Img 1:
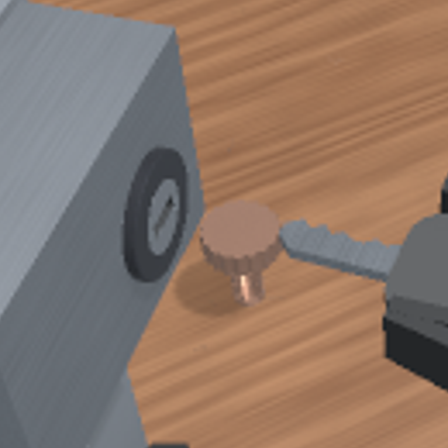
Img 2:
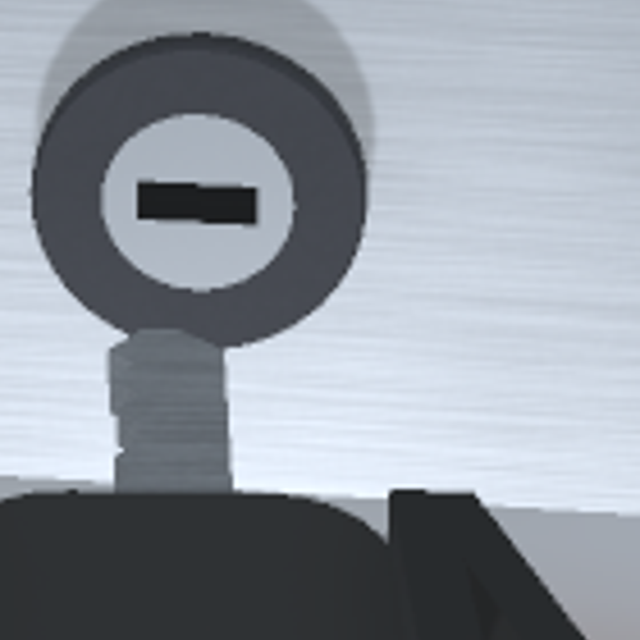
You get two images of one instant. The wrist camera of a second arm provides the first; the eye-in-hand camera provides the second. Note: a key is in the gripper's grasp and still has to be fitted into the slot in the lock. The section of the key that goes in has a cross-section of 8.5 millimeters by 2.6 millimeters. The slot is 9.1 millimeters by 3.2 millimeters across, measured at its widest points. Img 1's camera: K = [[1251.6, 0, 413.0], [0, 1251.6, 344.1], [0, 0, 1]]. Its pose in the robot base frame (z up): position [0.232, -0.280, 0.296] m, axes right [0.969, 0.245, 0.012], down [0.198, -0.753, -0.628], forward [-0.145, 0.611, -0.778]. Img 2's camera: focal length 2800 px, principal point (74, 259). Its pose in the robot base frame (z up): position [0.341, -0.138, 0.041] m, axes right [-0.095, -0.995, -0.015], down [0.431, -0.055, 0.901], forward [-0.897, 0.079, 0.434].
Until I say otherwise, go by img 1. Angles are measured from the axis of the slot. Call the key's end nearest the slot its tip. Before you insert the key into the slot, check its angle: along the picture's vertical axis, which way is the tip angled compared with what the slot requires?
Up
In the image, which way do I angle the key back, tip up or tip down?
Tip down
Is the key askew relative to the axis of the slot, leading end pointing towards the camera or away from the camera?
away
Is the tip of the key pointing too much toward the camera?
No
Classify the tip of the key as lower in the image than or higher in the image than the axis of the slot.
higher
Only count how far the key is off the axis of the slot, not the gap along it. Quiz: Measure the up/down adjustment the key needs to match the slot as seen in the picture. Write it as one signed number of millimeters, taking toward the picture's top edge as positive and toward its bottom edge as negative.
-1 mm
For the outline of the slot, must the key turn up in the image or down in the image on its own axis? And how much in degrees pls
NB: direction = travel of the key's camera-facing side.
up, 0.8 deg
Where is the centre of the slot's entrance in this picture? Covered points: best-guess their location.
(163, 216)
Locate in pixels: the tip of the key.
(282, 232)
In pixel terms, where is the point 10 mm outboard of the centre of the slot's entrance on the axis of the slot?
(214, 226)
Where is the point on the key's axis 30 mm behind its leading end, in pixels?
(436, 272)
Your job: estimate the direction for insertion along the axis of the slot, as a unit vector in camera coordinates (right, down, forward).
[-0.97, -0.20, 0.15]
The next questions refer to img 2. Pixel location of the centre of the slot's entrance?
(197, 203)
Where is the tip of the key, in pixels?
(160, 346)
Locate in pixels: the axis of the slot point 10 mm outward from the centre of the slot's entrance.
(190, 260)
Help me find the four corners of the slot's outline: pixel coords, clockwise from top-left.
(138, 180), (259, 186), (257, 225), (137, 219)
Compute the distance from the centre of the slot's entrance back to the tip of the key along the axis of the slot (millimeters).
23 mm
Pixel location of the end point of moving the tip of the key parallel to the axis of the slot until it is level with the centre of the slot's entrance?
(180, 208)
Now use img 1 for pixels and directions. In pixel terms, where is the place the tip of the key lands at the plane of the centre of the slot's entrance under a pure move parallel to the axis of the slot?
(165, 210)
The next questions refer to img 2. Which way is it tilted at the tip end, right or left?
left
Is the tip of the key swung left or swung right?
It's swung left.
